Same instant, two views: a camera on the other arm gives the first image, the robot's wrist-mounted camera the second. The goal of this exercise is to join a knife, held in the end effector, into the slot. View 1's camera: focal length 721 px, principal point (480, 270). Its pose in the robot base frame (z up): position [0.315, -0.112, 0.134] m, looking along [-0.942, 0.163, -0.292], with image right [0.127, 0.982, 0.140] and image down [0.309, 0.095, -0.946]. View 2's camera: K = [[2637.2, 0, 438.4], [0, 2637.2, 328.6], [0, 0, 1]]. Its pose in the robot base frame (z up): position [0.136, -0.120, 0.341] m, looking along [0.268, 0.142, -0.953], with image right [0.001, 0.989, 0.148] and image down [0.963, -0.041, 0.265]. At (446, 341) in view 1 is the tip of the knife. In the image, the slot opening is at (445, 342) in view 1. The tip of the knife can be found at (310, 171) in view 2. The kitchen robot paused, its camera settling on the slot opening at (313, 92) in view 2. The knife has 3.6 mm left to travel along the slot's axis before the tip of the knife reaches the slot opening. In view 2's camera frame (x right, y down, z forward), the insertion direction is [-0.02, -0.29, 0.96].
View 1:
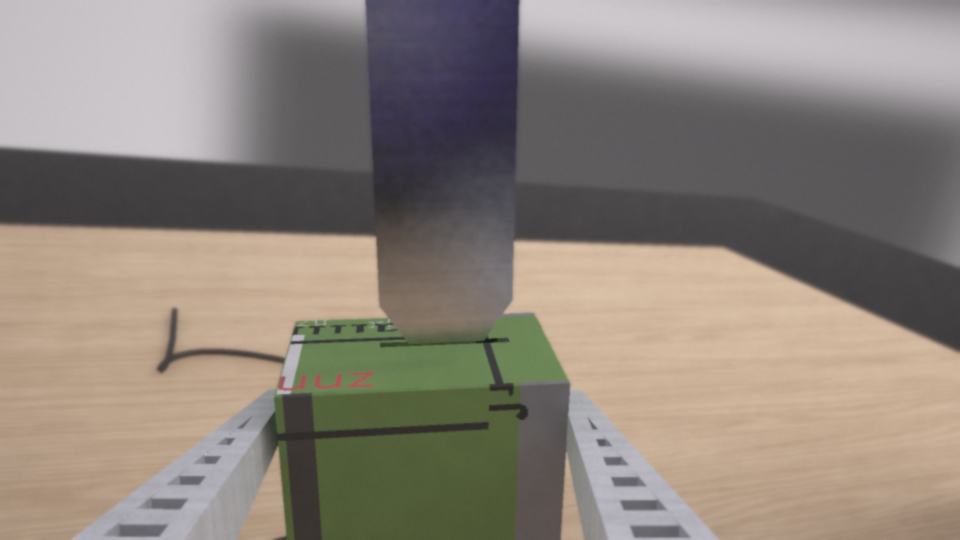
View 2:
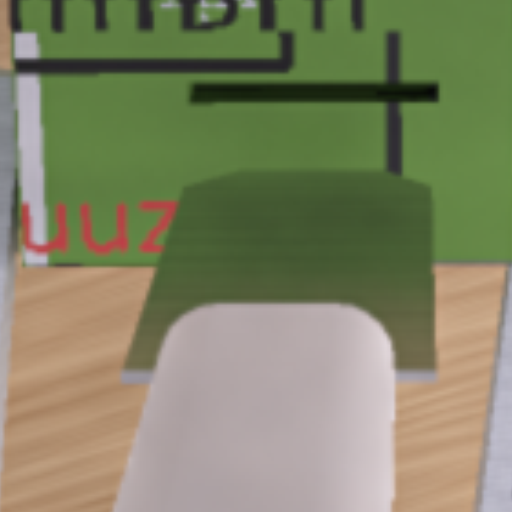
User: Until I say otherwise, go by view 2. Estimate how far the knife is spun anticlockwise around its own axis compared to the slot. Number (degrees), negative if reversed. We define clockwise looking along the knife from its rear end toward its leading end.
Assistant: 0
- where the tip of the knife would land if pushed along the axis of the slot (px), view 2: (311, 163)
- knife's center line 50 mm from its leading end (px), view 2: (288, 319)
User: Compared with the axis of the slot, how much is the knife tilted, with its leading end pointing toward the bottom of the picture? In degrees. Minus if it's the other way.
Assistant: -1
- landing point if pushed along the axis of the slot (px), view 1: (446, 359)
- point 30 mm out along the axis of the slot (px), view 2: (304, 159)
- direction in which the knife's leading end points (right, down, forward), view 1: [-0.01, 0.94, 0.34]
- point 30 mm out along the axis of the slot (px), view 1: (444, 193)
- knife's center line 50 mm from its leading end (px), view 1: (443, 62)
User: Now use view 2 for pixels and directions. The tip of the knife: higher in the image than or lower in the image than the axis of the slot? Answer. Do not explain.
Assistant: lower
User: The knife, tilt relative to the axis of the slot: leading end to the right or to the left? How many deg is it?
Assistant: right, 1°
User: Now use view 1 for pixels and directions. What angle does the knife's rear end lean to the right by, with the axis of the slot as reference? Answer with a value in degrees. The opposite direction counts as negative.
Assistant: -1
